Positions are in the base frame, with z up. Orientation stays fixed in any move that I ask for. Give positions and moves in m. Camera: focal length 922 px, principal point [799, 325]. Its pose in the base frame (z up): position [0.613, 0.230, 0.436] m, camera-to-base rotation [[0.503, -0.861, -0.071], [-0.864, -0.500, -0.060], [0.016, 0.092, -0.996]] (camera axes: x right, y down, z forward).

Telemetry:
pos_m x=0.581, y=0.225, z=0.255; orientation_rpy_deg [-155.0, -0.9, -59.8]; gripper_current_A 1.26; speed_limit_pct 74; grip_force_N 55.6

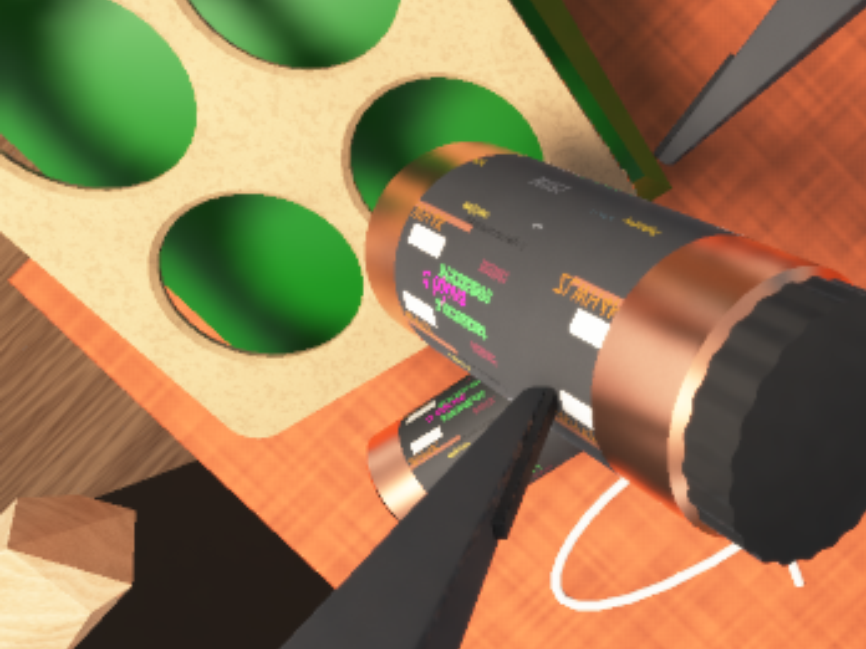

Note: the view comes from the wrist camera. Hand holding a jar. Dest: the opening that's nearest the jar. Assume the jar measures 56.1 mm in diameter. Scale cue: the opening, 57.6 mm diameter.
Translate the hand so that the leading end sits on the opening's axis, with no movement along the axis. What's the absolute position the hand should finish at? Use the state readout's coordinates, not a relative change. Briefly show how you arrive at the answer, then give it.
Now at x=0.581, y=0.225, z=0.255
Move by x=0.000, y=0.007, z=0.003
x: 0.581 + 0.000 = 0.581
y: 0.225 + 0.007 = 0.232
z: 0.255 + 0.003 = 0.258
Final answer: x=0.581, y=0.232, z=0.258
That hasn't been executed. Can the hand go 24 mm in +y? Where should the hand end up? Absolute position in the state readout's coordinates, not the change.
x=0.581, y=0.249, z=0.255
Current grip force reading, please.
55.6 N
